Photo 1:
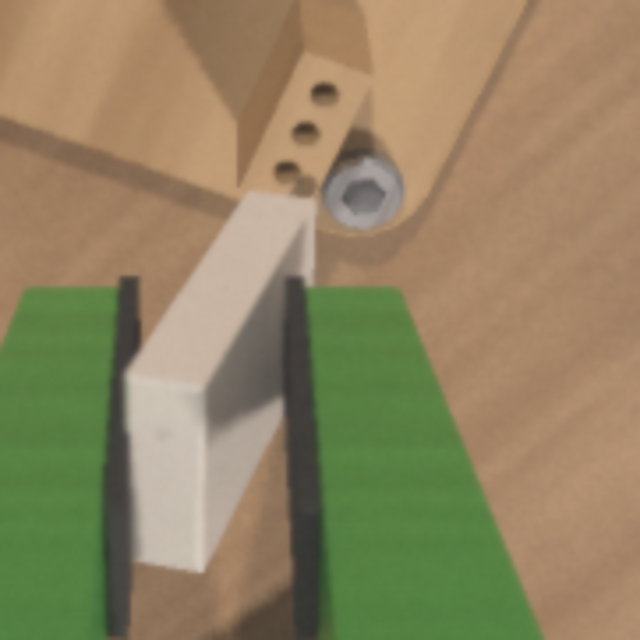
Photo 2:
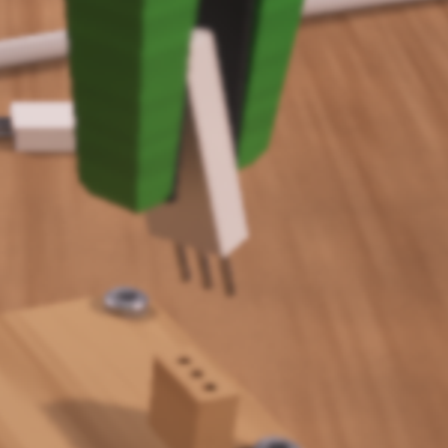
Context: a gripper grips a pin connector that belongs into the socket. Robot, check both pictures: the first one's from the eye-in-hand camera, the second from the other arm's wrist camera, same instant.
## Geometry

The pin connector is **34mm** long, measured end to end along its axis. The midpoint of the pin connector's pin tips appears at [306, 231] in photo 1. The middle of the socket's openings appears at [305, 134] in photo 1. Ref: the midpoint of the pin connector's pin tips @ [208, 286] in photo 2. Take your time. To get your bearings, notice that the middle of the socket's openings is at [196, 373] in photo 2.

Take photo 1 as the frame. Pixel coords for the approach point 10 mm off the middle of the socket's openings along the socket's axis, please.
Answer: [310, 203]
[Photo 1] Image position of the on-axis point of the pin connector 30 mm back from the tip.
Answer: [181, 444]
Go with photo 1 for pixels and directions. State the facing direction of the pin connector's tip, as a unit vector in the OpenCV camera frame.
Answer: [0.27, -0.30, 0.92]
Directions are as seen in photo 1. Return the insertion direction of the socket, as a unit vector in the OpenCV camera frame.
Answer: [0.00, -0.41, 0.91]
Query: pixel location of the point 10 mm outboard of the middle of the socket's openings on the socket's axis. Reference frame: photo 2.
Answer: [203, 302]
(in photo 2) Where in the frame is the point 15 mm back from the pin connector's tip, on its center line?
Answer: [186, 180]
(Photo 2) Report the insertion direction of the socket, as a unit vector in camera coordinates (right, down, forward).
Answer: [0.00, 0.80, 0.60]
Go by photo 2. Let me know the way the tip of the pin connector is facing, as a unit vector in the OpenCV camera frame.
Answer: [0.27, 0.70, 0.66]
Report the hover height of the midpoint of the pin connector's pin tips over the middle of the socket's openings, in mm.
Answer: 12.6 mm
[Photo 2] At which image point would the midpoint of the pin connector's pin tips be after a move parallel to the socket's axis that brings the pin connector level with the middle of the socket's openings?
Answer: [198, 376]
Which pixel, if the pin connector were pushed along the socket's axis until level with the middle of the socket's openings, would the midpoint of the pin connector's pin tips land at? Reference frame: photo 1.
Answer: [299, 143]
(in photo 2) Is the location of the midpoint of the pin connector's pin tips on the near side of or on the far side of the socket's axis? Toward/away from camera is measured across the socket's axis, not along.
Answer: near side
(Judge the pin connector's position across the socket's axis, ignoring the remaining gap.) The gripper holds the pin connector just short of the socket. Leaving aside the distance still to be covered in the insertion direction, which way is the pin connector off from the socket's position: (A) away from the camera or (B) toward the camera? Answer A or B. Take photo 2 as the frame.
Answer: B
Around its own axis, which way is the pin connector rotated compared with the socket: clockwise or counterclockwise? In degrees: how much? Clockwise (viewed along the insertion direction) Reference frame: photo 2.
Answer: counterclockwise, 22°
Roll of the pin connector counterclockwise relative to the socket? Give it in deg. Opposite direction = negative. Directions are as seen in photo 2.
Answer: 22
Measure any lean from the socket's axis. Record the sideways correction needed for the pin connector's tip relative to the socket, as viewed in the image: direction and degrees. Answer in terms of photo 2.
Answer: Left, 15°
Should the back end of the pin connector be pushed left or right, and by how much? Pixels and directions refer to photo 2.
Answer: Right, 15°
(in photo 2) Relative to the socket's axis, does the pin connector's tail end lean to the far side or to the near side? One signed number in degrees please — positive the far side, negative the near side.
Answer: -9
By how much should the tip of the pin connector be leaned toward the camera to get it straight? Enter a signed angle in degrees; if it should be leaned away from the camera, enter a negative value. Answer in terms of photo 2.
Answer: 9°
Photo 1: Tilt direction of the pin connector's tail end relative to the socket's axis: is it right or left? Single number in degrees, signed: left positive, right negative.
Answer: 15
